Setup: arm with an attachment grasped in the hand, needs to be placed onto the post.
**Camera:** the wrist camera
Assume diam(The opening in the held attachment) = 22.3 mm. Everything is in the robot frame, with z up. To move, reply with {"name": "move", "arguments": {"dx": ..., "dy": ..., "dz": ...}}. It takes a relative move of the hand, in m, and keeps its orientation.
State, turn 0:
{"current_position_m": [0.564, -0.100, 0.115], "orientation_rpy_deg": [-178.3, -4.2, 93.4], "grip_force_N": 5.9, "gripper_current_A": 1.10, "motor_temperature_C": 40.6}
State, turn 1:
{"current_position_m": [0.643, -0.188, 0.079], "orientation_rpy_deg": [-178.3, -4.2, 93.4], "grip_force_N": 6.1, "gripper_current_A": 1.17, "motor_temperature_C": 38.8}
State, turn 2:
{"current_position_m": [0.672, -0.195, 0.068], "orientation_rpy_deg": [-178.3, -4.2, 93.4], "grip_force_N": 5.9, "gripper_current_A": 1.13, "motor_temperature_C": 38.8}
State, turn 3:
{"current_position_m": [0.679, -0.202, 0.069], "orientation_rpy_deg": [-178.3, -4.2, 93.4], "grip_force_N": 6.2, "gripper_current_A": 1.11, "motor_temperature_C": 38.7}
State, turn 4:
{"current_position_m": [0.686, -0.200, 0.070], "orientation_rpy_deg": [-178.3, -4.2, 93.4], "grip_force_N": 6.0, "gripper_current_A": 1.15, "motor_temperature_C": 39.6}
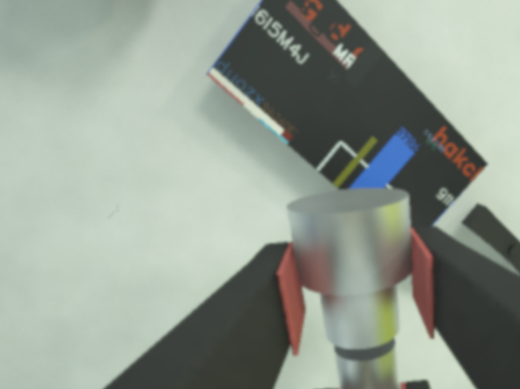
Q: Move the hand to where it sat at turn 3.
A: {"name": "move", "arguments": {"dx": -0.007, "dy": -0.002, "dz": -0.001}}
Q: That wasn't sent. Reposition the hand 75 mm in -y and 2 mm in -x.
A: {"name": "move", "arguments": {"dx": -0.002, "dy": -0.075, "dz": 0.000}}
